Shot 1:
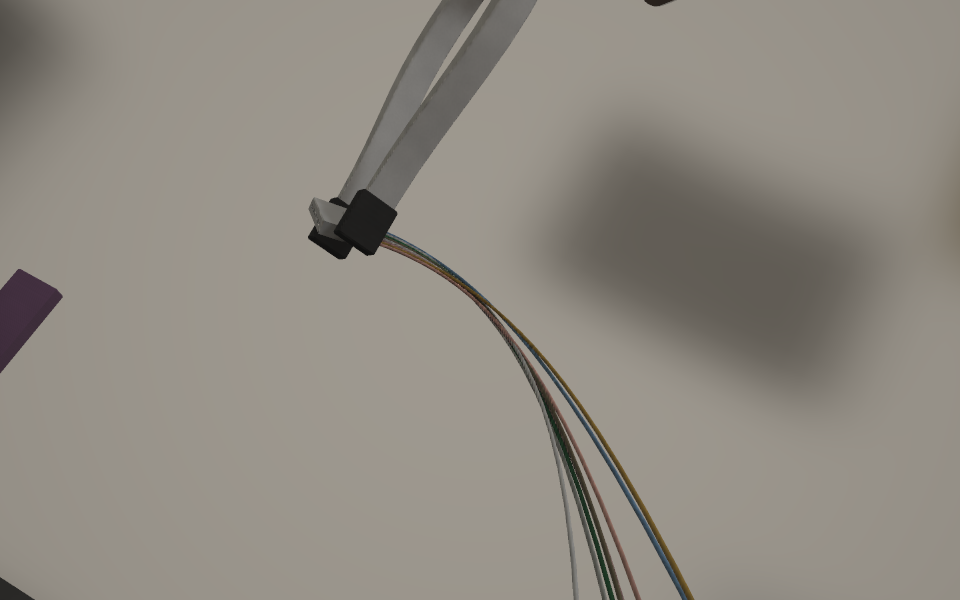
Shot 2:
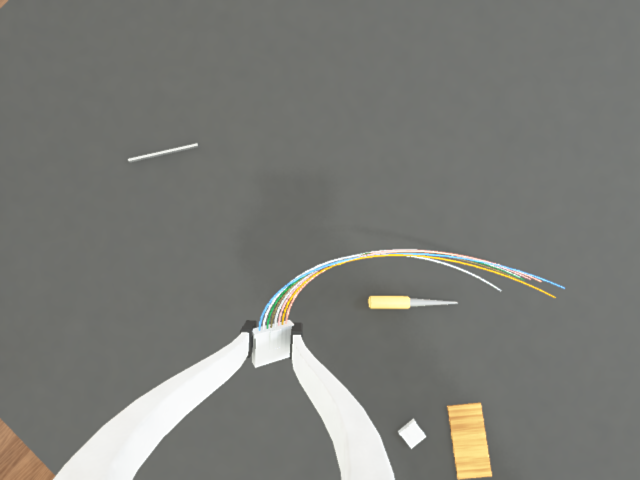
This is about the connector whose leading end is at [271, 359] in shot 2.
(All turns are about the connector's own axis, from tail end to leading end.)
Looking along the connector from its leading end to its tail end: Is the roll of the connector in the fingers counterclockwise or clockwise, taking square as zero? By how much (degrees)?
29 deg clockwise
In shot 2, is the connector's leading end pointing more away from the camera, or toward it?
away
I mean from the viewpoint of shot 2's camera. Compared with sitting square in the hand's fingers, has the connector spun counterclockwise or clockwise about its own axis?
counterclockwise
